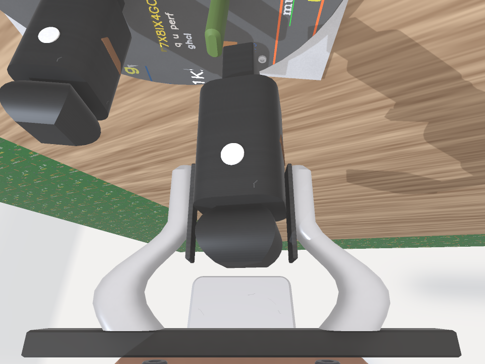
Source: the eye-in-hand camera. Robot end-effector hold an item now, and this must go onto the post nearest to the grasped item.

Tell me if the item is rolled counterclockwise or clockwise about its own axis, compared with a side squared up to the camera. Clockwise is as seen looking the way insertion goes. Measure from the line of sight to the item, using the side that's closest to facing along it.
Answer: Counterclockwise
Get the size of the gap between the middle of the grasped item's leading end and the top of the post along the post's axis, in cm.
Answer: 0.55 cm
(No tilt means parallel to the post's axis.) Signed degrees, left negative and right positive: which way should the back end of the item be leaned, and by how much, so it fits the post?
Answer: -5°
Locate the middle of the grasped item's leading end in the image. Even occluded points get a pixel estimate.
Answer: [242, 62]
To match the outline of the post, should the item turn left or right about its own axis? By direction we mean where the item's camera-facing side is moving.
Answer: Right
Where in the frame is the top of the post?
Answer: [213, 46]
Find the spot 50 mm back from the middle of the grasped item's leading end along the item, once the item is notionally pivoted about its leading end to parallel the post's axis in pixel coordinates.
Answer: [228, 183]
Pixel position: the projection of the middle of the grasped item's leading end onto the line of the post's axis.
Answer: [211, 57]
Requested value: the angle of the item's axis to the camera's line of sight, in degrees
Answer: 47°
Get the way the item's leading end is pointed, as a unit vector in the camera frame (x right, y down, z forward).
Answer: [0.00, -0.93, 0.38]
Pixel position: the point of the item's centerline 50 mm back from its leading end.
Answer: [242, 184]
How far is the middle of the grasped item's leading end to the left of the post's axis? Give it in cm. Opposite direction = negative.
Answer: -1.21
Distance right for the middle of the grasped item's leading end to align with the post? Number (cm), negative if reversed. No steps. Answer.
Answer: -1.21
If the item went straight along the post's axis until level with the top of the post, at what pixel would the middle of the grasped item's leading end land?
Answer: [244, 51]
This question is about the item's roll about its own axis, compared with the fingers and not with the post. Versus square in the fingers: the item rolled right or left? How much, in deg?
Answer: Left, 11°
